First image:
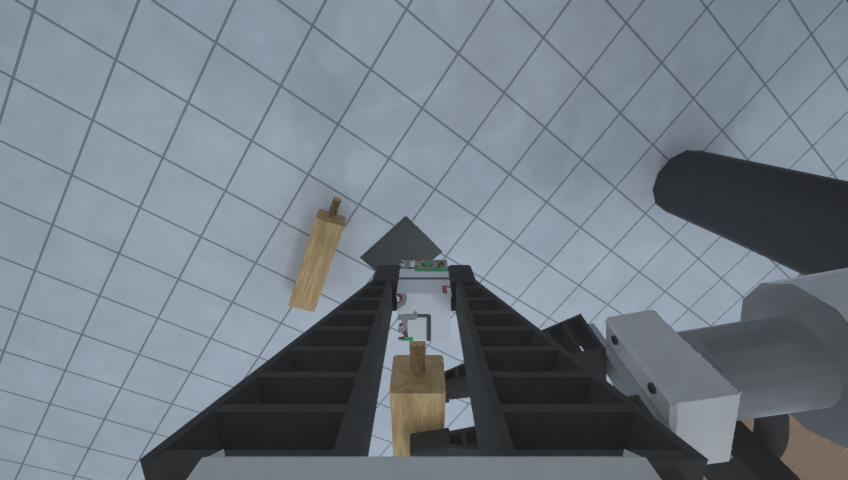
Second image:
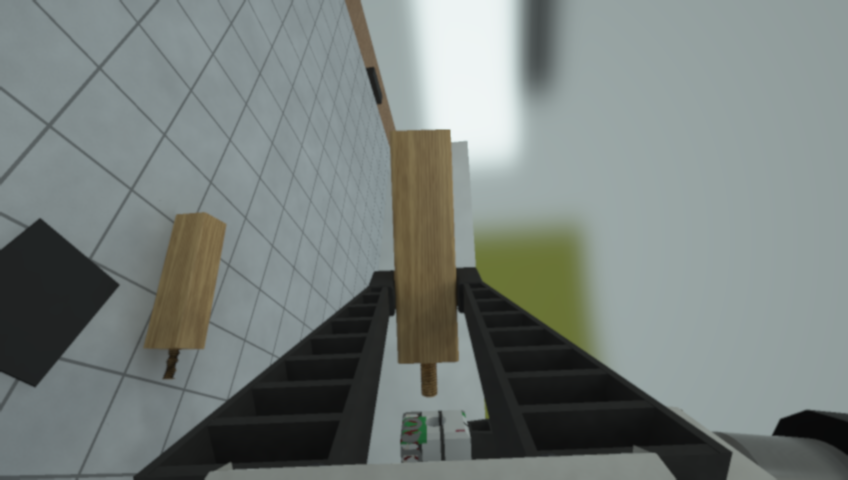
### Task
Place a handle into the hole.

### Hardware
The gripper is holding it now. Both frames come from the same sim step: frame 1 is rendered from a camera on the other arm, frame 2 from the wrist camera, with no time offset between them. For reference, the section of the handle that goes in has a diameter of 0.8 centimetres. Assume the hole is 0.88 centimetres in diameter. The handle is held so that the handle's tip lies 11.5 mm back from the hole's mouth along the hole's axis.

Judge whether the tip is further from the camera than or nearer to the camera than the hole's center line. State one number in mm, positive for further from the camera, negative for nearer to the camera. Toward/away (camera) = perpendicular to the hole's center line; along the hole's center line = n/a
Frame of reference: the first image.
2.0

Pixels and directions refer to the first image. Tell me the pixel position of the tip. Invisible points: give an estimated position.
(417, 340)

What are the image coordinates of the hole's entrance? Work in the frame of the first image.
(422, 322)

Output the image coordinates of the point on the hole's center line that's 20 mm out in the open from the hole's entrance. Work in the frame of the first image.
(422, 357)

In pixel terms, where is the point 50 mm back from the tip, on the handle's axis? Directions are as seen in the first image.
(418, 416)

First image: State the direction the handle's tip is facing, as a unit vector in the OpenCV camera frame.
[0.00, -0.93, -0.38]

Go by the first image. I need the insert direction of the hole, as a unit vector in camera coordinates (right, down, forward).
[0.00, -0.92, -0.38]

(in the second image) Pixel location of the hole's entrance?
(434, 420)

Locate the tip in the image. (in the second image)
(429, 393)

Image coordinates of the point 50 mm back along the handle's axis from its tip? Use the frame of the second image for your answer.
(425, 288)

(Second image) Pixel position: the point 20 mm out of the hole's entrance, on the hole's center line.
(433, 378)

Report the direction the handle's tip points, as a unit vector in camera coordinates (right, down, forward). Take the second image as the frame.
[0.04, 1.00, 0.05]

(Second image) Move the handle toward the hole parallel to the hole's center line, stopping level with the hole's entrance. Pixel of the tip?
(430, 417)

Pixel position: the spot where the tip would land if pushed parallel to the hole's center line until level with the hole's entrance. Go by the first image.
(417, 320)
